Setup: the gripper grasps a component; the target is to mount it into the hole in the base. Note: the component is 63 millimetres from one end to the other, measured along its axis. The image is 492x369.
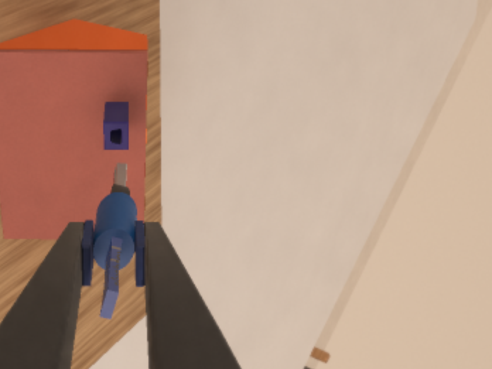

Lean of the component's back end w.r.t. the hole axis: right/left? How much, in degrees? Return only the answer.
left, 1°

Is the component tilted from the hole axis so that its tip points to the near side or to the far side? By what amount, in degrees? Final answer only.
far side, 3°

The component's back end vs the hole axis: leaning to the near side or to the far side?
near side

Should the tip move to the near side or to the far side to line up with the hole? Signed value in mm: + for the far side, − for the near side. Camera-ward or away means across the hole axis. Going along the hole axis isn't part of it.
0.1
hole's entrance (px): (116, 136)
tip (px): (120, 169)
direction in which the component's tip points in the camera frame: [0.02, -0.50, 0.86]
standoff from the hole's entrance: 21.0 mm
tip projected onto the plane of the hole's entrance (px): (121, 136)
